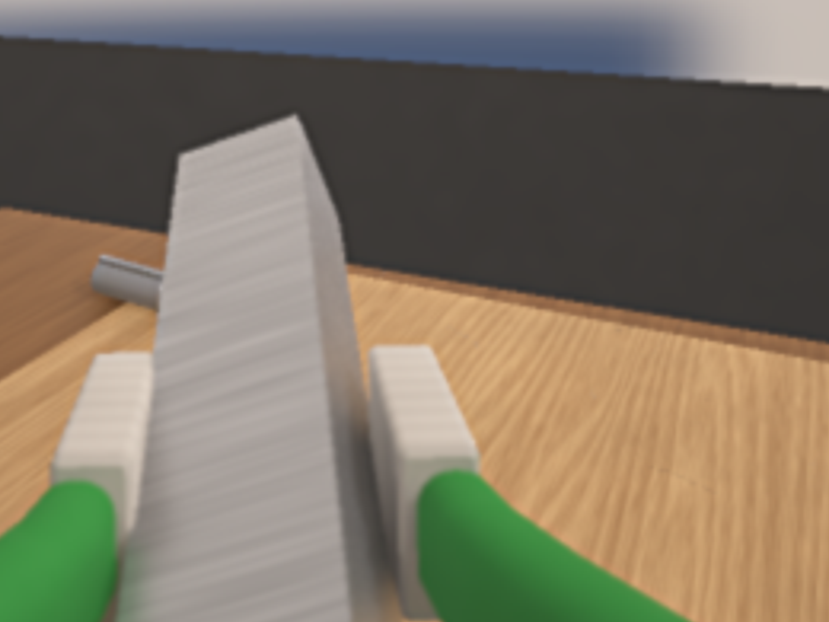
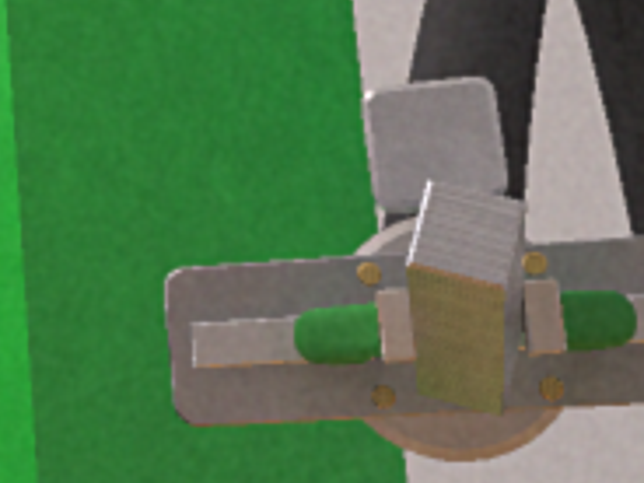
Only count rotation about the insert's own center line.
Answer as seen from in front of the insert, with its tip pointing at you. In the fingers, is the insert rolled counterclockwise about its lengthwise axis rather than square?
No
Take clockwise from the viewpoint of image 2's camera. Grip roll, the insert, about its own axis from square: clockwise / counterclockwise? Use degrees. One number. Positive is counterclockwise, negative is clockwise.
-20
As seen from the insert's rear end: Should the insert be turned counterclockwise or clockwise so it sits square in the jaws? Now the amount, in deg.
Clockwise, 20 deg
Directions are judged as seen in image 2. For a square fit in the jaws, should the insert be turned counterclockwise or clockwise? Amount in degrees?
Counterclockwise, 20 deg
